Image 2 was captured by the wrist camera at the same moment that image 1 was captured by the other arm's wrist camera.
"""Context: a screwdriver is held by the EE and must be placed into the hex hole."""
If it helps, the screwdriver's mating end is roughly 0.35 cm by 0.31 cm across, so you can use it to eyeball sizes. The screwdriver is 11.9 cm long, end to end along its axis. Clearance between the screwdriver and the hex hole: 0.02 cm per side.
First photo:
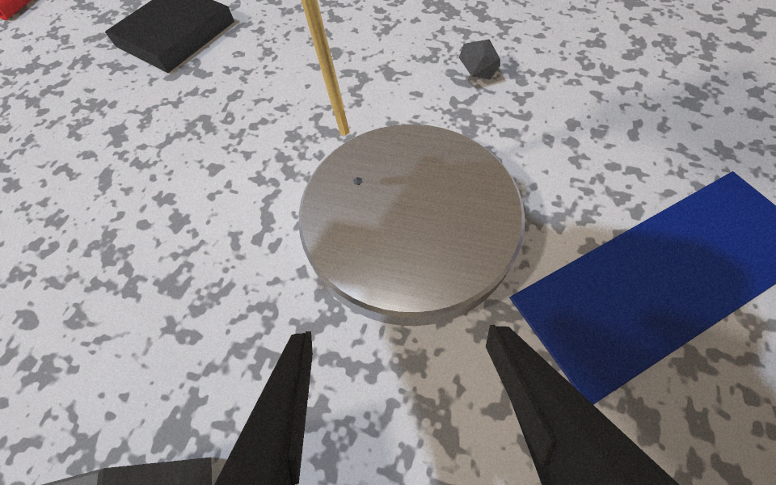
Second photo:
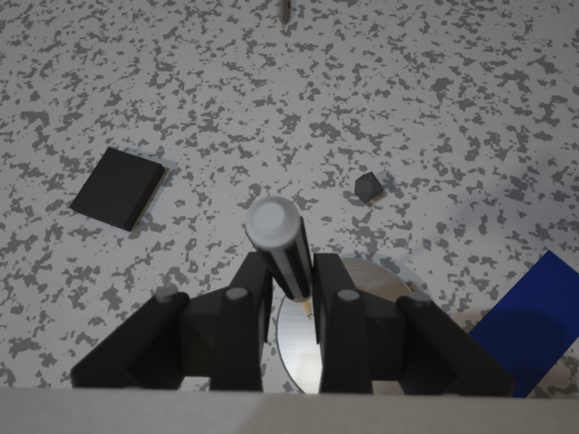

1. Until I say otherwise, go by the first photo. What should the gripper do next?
Tilt the screwdriver's back end 3° to the right, pivoting on its tip. Shift the screwdriver 1.4 mm to the right and 0.5 mm further from the camera. Then push it straight in.
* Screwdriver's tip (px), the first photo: (344, 132)
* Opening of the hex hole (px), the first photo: (358, 181)
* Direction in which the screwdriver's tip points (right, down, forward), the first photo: [0.10, 0.48, 0.87]
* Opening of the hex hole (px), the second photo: (310, 316)
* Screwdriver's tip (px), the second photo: (308, 310)
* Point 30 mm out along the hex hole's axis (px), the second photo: (310, 307)
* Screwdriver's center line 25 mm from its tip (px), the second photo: (305, 302)
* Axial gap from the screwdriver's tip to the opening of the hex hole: 27.2 mm
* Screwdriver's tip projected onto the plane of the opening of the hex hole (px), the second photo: (309, 318)
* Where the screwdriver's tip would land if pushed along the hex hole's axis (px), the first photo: (354, 182)
